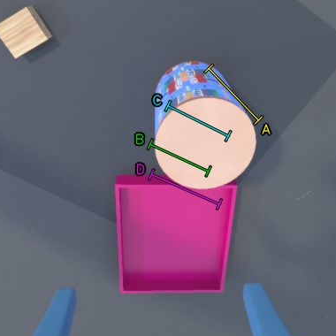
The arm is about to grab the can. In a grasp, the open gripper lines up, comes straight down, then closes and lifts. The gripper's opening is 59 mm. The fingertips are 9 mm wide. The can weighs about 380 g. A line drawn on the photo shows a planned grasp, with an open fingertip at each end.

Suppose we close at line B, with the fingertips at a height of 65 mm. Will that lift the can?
No.
